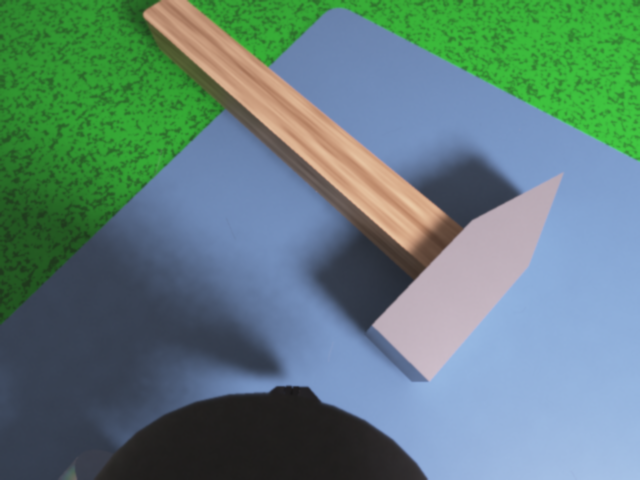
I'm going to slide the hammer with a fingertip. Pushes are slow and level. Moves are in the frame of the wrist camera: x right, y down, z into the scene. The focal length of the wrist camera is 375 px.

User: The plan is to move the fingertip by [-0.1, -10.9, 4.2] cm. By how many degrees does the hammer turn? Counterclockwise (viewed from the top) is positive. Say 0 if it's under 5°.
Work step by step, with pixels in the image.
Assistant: The push goes from [292, 391] to [296, 120].
In the image, it goes mostly up.
The center of mass is at [437, 260]. Projected to the push's height, it's at [434, 263].
The push's line passes left of the center of mass.
Pushing up, left of the center of mass, turns it clockwise.
Answer: -13

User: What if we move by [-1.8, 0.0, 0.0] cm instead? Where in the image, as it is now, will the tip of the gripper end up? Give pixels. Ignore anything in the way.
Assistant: [242, 391]
